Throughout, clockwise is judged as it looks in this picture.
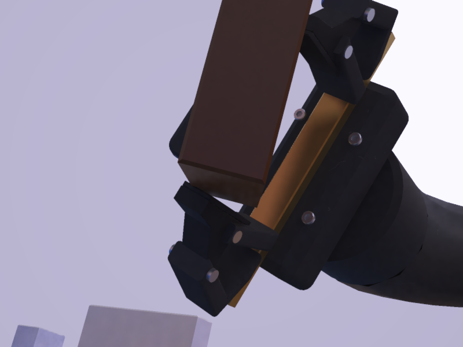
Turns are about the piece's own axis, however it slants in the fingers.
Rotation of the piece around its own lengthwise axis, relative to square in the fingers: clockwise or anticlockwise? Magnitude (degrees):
Anticlockwise, 16 degrees
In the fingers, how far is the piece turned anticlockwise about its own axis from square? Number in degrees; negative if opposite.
16
